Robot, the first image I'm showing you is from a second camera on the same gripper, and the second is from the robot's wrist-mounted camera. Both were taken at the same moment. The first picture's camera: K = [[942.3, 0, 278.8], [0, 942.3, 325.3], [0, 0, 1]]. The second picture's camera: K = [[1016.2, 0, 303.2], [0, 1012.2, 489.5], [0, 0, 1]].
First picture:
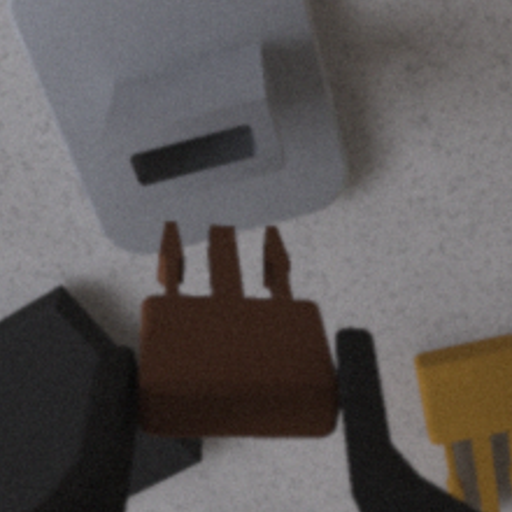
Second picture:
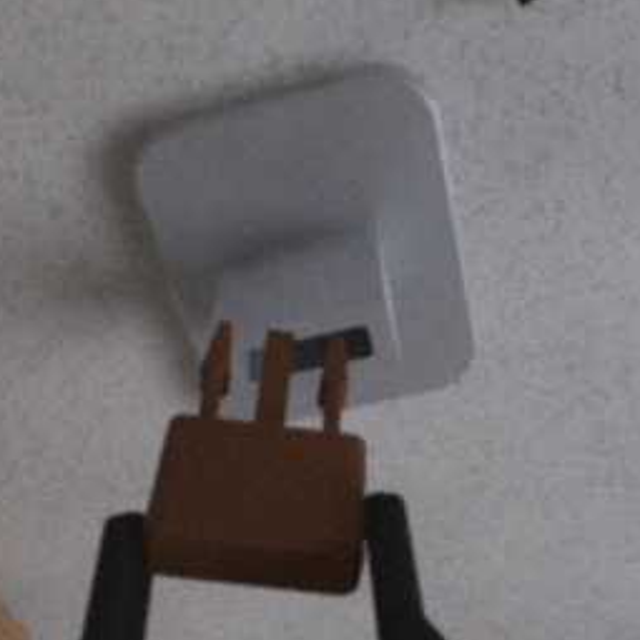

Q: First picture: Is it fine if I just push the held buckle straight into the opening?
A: No. Swing the held buckle's rear end 3° to the left, pivoting on its leading end. Twist it 21° anticlockwise, as seen from its rear end. Shift the held buckle 4 mm to the left and 8 mm nearer to the camera. Then slide it straight in.
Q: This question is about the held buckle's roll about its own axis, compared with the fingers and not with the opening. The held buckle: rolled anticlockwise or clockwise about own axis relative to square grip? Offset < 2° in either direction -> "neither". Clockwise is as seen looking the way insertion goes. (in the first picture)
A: clockwise
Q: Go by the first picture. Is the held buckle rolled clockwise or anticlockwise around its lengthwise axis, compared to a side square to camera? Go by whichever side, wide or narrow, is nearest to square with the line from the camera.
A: clockwise
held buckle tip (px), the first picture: (220, 238)
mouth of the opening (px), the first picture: (194, 155)
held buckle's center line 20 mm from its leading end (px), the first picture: (229, 316)
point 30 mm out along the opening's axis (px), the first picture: (188, 265)
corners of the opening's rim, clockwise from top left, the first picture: (128, 155), (249, 123), (259, 155), (140, 187)
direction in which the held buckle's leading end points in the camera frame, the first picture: [-0.11, -0.55, 0.83]
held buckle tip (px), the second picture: (279, 343)
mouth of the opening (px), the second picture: (306, 354)
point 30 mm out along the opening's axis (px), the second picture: (308, 495)
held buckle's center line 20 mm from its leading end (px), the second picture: (266, 443)
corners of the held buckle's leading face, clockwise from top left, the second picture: (218, 320), (344, 336), (339, 366), (216, 351)
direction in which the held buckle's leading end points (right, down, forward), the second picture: [0.05, -0.65, 0.76]
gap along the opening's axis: 10 mm
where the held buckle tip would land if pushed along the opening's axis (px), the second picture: (280, 303)
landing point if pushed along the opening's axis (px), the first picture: (220, 204)
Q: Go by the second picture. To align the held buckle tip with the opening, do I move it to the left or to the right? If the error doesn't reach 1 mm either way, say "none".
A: right
